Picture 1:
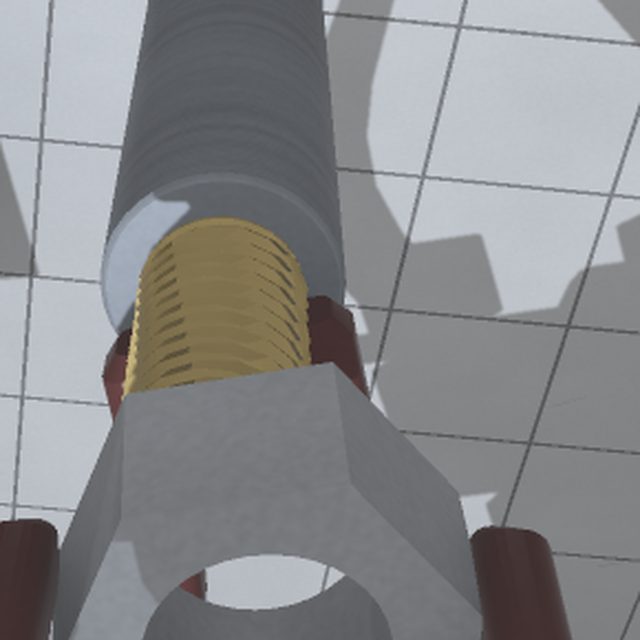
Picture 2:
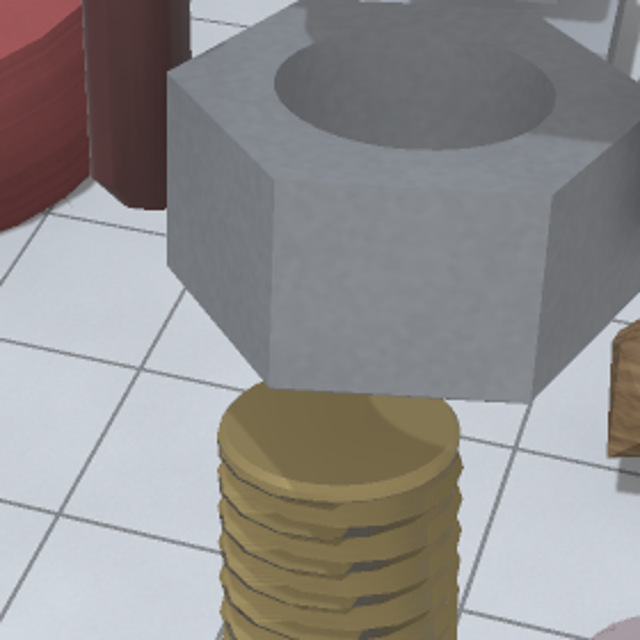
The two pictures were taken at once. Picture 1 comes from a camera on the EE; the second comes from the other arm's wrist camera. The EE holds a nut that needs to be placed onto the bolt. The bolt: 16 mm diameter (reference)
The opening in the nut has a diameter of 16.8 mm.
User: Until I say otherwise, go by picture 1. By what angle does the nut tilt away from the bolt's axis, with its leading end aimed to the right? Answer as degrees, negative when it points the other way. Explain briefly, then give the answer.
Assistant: Leading end at (257, 519)
10 mm back along its center line: (264, 617)
If it were straight, that would be at (256, 610)
The difference has a component of 8.0 px to the right
At about 14.72 px/mm, that's 8.0 / 14.72 = 0.5 mm
Its back end leans asin(0.5 / 10) = 3° that way, so its leading end points to the left
Final answer: -3

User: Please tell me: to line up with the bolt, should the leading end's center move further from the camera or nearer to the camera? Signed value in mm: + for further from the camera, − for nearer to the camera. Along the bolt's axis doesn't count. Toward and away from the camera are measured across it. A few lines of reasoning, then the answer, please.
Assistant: Picture 1: leading end at (257, 519), bolt at (213, 479)
Picture 2: leading end at (402, 283), bolt at (339, 421)
Let g be the gap along the axis, d the offset away from picture 1's camera, and s the offset to the right in picture 1
s ≈ 3.4 mm
In picture 1 it looks 2.7 mm out along the axis: 0.57 g + 0.82 d - 0.02 s = 2.7
In picture 2 it looks 8.6 mm out along the axis: 0.85 g - 0.51 d - 0.12 s = 8.6
Solving: g = 8.9 mm, d = -2.8 mm
Final answer: 2.8

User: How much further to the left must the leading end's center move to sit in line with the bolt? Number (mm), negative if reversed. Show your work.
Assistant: Leading end at (257, 519), bolt at (213, 479)
Gap along the axis ≈ 8.9 mm
Pushed straight on, it lands at (257, 449)
Its miss has a component of 43.2 px to the right
Scale that way ≈ 12.83 px/mm
Offset = 43.2 / 12.83 = 3.4 mm
Final answer: 3.4

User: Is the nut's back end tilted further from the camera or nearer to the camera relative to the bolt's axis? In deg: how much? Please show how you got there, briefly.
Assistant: If it were straight, the nut would be seen about 36° from end-on
It's seen about 40° from end-on
Its back end leans 40 - 36 = 4° further from the camera, so its leading end points nearer to the camera
Final answer: further, 4°
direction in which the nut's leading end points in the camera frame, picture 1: [-0.02, -0.39, 0.92]
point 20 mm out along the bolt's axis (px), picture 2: (339, 130)
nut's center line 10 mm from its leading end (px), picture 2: (411, 140)
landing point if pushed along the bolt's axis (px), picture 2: (400, 405)
